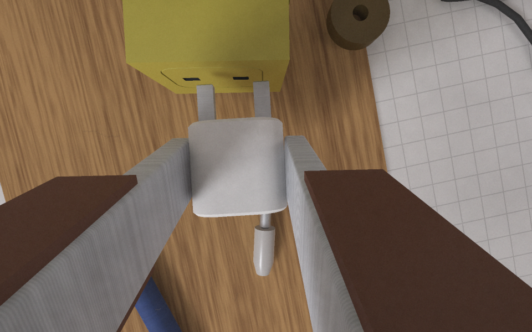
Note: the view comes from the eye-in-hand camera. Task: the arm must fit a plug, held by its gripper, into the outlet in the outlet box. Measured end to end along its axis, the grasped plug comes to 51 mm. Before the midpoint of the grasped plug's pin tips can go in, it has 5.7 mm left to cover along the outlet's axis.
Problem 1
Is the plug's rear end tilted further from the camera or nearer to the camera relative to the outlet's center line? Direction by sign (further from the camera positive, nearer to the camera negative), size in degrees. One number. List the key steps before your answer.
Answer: Tip at (233, 83)
50 mm back along its center line: (241, 209)
If it were straight, that would be at (237, 207)
The difference has a component of 2.1 px nearer to the camera
At about 0.58 px/mm, that's 2.1 / 0.58 = 3.6 mm
Its rear end leans asin(3.6 / 50) = 4° that way, so its tip points further from the camera
=> -4
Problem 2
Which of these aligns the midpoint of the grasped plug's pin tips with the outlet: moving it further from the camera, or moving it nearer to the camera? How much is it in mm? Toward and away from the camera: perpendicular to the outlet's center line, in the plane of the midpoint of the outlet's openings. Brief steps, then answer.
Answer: Tip at (233, 83), outlet at (216, 78)
Gap along the axis ≈ 5.7 mm
Pushed straight in, it lands at (232, 69)
Its miss has a component of 10.0 px nearer to the camera
Scale that way ≈ 0.67 px/mm
Offset = 10.0 / 0.67 = 14.9 mm
=> 14.9 mm further
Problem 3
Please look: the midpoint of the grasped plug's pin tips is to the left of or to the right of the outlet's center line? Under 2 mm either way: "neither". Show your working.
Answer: Tip at (233, 83), outlet at (216, 78)
Gap along the axis ≈ 5.7 mm
Pushed straight in, it lands at (232, 69)
Its miss has a component of 16.7 px to the right
Scale that way ≈ 2.4 px/mm
Offset = 16.7 / 2.4 = 7.0 mm
=> Right
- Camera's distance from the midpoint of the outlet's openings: 12.5 cm
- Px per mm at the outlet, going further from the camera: 0.6
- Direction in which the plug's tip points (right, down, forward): [-0.06, -1.00, 0.00]
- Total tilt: 5°
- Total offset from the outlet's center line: 16.5 mm
